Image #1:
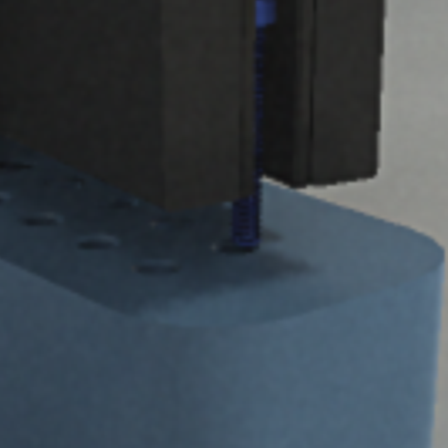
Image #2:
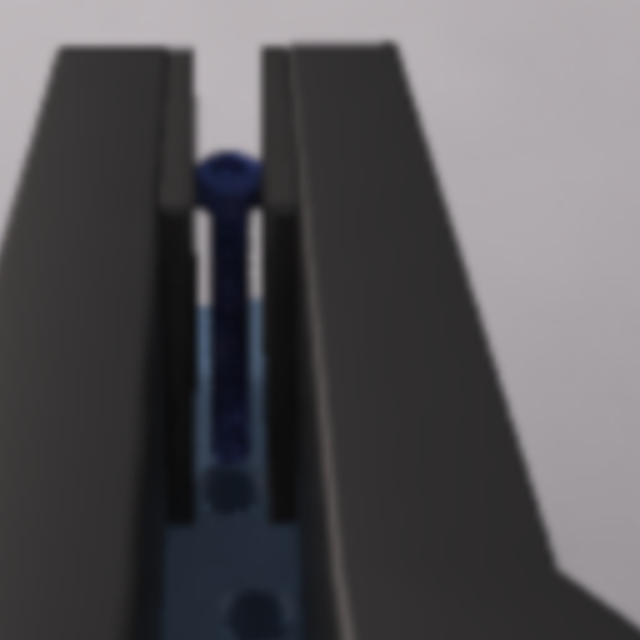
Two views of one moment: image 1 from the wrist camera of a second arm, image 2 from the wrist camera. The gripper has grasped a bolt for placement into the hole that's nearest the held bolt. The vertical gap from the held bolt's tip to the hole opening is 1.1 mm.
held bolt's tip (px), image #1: [245, 241]
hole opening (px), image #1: [235, 246]
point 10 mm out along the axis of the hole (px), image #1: [236, 143]
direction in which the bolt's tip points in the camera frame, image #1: [-0.02, 0.91, 0.41]
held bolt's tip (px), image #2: [231, 449]
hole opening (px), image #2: [230, 486]
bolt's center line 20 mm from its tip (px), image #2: [229, 202]
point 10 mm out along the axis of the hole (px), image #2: [229, 365]
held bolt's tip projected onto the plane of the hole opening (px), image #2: [231, 462]
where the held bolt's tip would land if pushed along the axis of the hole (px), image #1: [245, 252]
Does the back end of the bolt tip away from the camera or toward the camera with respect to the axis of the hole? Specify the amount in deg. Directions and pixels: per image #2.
0 degrees
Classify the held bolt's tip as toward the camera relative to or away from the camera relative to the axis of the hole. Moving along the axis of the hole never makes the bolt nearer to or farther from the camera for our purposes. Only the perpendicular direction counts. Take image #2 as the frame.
away
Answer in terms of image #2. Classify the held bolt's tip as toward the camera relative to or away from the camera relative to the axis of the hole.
away
